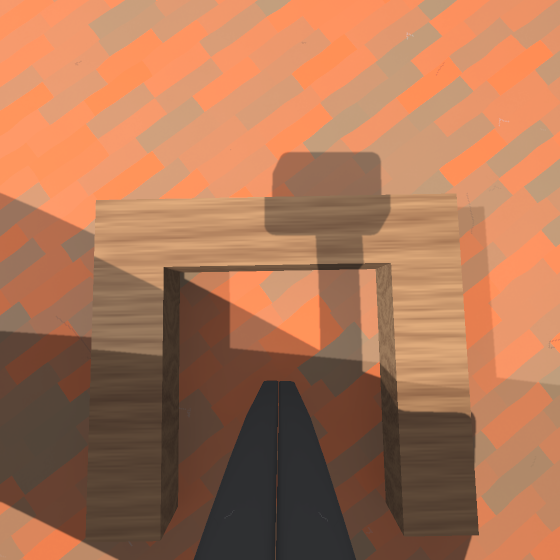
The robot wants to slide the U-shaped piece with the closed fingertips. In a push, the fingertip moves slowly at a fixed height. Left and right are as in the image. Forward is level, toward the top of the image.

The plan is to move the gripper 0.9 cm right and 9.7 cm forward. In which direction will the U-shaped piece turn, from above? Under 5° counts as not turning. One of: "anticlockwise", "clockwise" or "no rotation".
no rotation

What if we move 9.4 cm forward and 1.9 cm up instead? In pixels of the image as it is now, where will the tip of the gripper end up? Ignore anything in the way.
(278, 108)

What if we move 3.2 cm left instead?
(190, 391)
